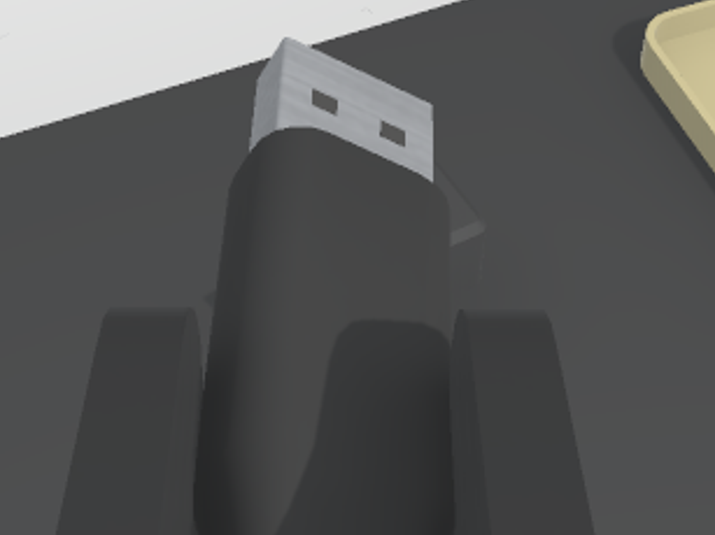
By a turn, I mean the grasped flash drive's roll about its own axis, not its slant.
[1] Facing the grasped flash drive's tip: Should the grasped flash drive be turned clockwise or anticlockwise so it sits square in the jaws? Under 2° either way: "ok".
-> Clockwise
